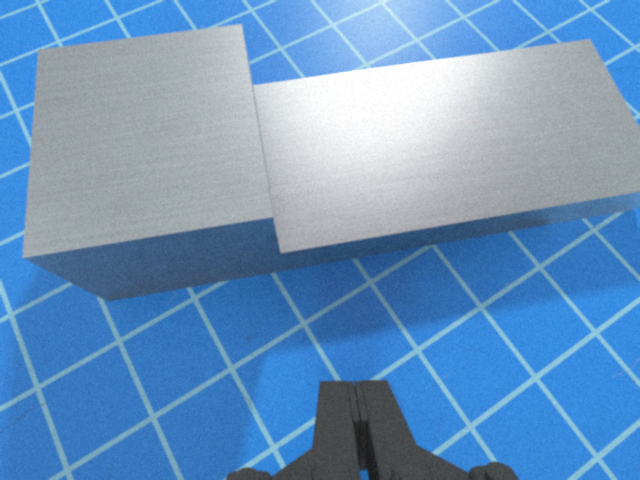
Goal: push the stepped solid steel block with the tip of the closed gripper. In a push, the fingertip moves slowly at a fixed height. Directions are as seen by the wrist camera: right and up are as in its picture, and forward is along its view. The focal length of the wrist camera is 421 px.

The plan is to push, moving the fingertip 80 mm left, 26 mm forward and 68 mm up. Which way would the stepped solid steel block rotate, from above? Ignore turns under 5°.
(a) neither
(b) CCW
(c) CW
c

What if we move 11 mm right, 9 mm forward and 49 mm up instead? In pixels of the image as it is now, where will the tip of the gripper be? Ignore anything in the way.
[393, 212]

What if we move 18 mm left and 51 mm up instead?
[280, 200]

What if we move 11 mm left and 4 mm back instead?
[307, 410]

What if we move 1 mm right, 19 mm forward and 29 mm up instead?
[351, 283]
